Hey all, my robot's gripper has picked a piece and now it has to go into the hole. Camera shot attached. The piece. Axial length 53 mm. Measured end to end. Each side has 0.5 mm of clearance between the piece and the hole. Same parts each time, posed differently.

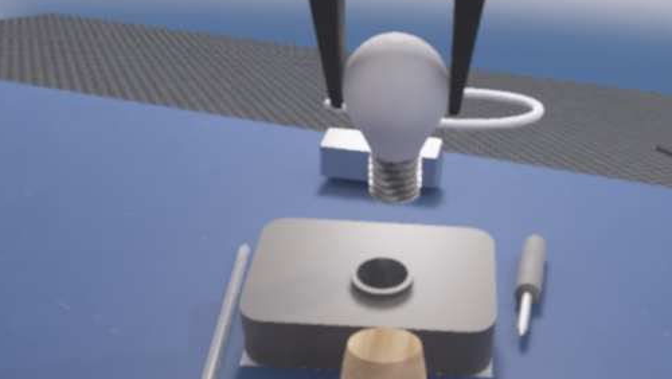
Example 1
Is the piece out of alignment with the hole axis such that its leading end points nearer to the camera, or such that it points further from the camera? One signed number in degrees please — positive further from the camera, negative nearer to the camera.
0
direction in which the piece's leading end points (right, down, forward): [-0.07, 0.77, 0.63]

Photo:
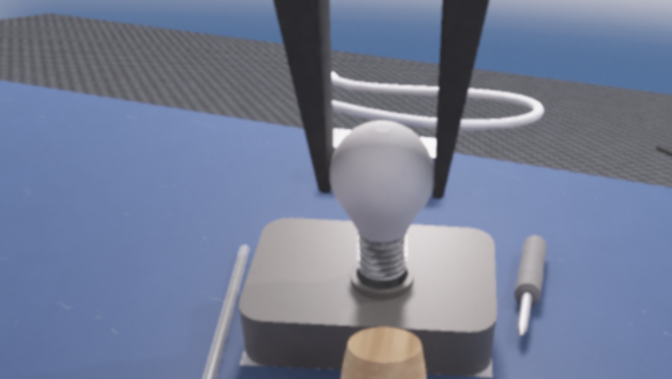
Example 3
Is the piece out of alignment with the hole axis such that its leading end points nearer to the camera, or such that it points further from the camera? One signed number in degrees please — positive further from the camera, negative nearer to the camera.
0
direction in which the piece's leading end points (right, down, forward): [-0.07, 0.77, 0.64]

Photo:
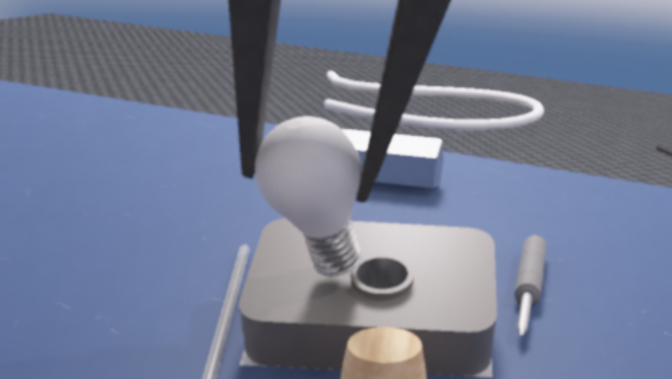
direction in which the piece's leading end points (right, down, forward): [0.15, 0.76, 0.64]
